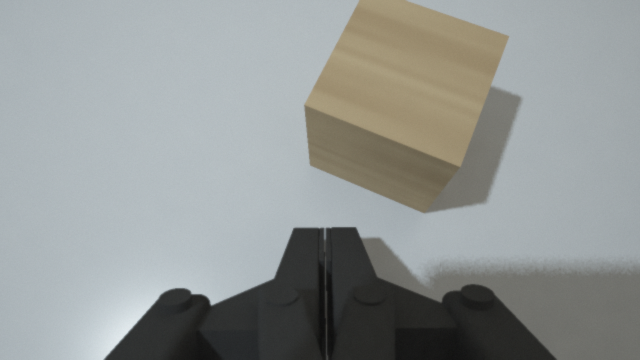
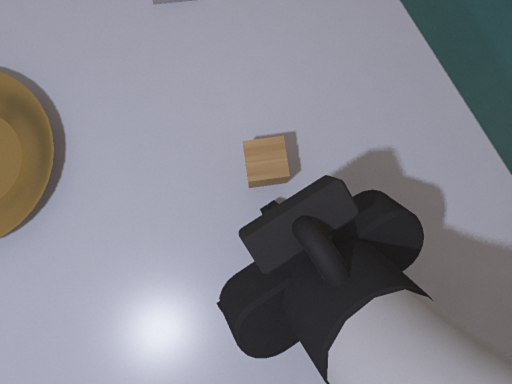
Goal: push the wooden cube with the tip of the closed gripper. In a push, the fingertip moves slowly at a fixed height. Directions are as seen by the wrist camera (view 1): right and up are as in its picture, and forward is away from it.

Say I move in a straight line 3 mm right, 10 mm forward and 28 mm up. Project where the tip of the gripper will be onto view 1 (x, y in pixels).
(339, 146)

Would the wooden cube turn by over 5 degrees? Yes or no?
Yes

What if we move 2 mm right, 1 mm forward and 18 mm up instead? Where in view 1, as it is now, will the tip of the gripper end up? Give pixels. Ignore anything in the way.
(335, 190)
